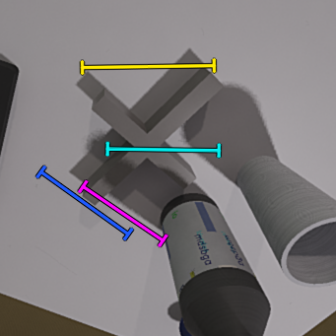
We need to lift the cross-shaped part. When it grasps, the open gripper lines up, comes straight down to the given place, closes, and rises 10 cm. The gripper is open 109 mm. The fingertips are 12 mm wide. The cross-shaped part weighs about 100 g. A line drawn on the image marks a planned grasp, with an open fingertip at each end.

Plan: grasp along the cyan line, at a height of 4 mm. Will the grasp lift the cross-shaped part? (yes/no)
yes
